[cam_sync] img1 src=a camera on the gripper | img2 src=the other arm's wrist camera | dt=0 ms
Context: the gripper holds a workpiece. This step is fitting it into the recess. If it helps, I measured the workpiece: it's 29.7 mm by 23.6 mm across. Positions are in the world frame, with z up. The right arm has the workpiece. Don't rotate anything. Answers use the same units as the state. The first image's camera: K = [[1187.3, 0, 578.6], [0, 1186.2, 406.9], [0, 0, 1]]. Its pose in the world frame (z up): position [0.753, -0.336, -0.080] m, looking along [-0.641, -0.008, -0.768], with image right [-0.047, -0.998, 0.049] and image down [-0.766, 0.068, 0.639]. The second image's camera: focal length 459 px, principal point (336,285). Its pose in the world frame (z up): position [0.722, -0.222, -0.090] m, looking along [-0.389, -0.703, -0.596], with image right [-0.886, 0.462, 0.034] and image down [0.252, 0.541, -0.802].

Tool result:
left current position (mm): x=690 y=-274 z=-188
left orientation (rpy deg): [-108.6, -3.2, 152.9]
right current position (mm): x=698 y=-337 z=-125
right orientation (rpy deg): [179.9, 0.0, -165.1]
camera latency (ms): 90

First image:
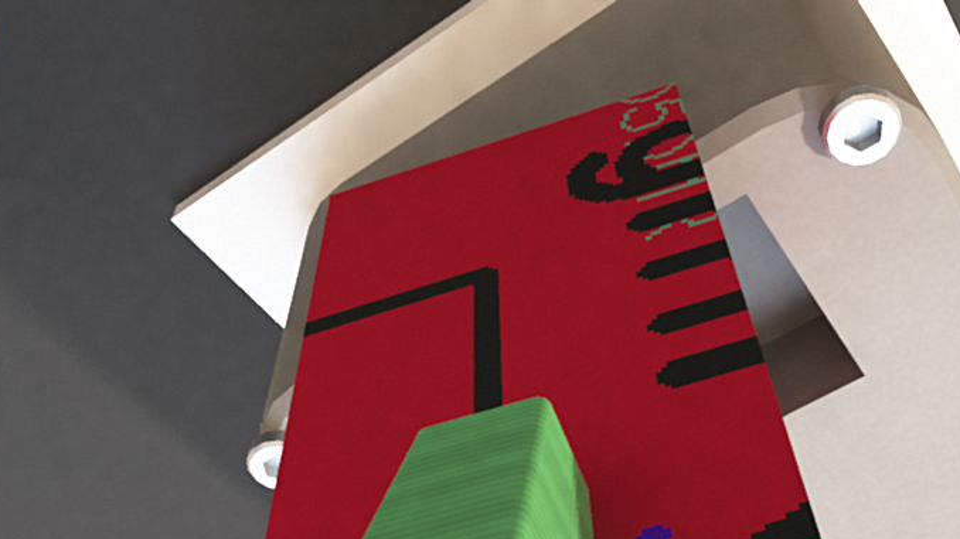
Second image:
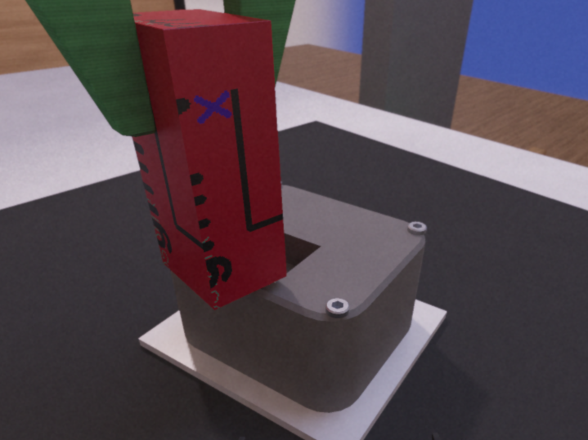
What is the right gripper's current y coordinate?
-337 mm
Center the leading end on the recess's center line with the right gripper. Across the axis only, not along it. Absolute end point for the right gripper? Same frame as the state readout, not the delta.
x=683 y=-348 z=-125
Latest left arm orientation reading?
[-108.6, -3.2, 152.9]
